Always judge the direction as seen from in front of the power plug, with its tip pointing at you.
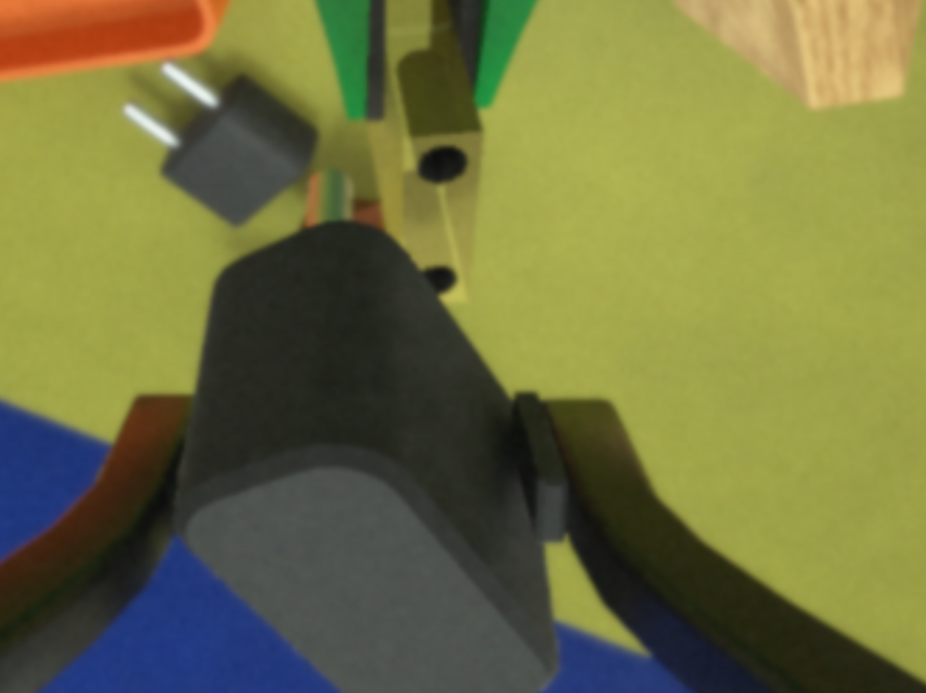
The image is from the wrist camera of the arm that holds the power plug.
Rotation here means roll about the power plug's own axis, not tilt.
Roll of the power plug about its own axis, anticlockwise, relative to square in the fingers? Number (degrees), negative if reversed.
-29.4
